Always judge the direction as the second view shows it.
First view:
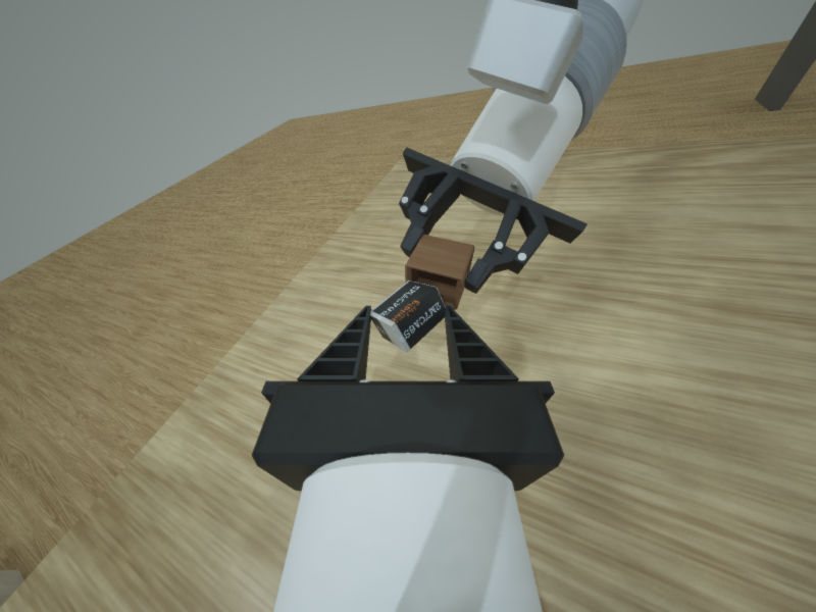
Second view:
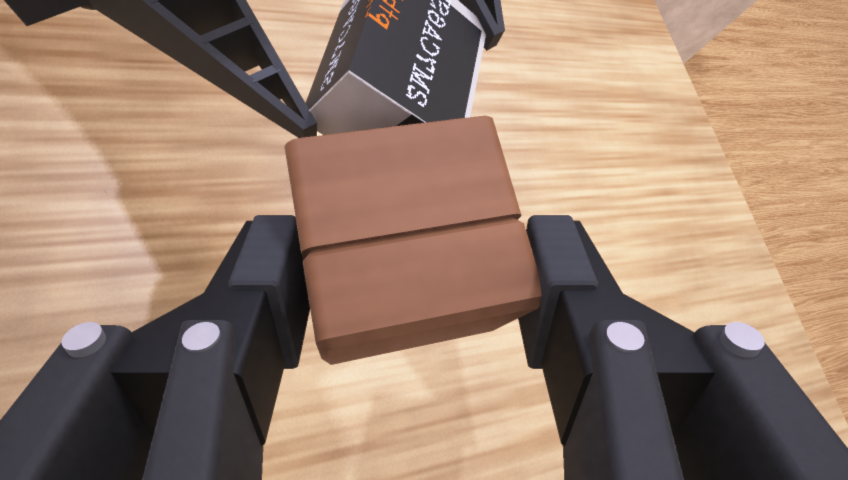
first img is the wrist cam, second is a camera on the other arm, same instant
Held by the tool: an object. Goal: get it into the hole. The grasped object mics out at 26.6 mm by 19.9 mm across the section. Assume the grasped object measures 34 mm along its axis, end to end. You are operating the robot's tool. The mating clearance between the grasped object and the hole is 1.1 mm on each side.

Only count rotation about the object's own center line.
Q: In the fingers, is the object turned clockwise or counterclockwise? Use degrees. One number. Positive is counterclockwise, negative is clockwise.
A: -35.5

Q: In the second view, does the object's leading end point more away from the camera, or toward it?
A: Toward

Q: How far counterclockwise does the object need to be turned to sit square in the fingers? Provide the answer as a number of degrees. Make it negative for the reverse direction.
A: 35.5
